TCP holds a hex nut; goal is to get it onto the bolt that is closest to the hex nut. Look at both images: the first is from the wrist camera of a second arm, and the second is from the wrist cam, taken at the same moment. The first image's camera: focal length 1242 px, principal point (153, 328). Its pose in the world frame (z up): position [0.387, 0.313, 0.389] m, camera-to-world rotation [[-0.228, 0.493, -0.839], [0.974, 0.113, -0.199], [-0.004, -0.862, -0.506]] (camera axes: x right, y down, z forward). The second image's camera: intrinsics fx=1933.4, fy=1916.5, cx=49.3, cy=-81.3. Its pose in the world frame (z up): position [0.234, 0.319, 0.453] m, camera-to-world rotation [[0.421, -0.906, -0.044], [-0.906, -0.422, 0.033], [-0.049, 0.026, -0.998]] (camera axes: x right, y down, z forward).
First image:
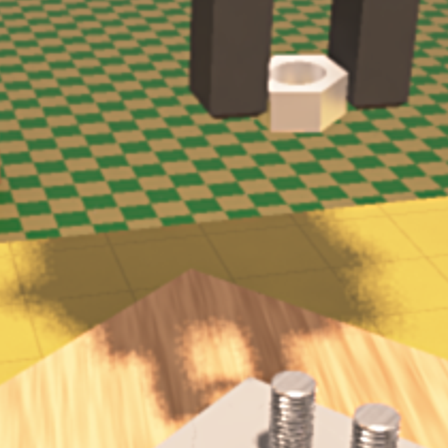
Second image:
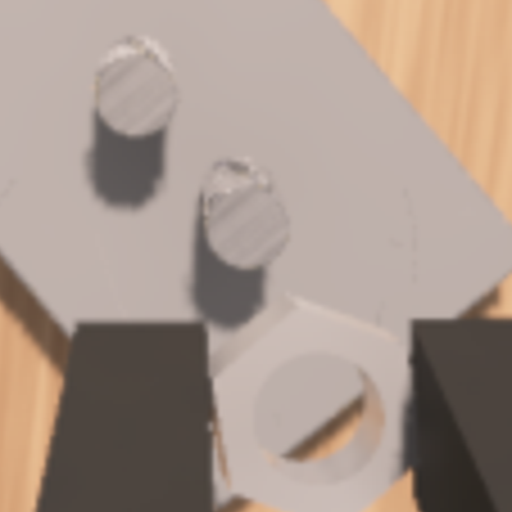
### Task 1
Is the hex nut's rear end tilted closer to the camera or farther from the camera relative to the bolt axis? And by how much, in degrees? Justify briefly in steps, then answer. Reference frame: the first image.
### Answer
Leading end at (297, 114)
10 mm back along its center line: (297, 53)
If it were straight, that would be at (301, 50)
The difference has a component of 2.2 px closer to the camera
At about 2.1 px/mm, that's 2.2 / 2.1 = 1.0 mm
Its rear end leans asin(1.0 / 10) = 6° that way, so its leading end points farther from the camera
So: closer, 6 deg
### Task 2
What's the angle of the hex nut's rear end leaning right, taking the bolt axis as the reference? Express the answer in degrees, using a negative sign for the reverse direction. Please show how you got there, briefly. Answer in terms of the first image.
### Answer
Leading end at (297, 114)
10 mm back along its center line: (297, 53)
If it were straight, that would be at (301, 50)
The difference has a component of 3.1 px left
At about 6.74 px/mm, that's 3.1 / 6.74 = 0.5 mm
Its rear end leans asin(0.5 / 10) = 3° that way, so its leading end points right
So: -3
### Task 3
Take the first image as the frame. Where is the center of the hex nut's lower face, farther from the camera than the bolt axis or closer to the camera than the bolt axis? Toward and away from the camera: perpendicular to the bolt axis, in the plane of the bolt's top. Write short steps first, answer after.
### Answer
Leading end at (297, 114), bolt at (294, 382)
Gap along the axis ≈ 47.3 mm
Pushed straight on, it lands at (282, 374)
Its miss has a component of 7.2 px farther from the camera
Scale that way ≈ 3.13 px/mm
Offset = 7.2 / 3.13 = 2.3 mm
So: farther
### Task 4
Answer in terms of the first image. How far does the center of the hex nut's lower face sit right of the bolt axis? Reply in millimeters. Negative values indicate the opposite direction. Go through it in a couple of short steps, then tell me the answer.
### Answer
Leading end at (297, 114), bolt at (294, 382)
Gap along the axis ≈ 47.3 mm
Pushed straight on, it lands at (282, 374)
Its miss has a component of 12.1 px left
Scale that way ≈ 5.85 px/mm
Offset = 12.1 / 5.85 = 2.1 mm
So: -2.1
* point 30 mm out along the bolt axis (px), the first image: (304, 223)
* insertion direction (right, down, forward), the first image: [0.00, 0.86, 0.51]
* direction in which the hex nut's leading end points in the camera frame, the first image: [0.06, 0.81, 0.59]
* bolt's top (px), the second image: (247, 228)
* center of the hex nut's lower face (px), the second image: (302, 398)
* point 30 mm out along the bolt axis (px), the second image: (268, 300)
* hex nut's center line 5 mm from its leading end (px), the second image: (314, 413)
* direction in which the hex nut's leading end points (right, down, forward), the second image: [-0.03, 0.06, 1.00]
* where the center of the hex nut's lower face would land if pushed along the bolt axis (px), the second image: (260, 259)
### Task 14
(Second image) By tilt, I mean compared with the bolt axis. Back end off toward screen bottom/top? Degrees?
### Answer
Toward screen top, 5°
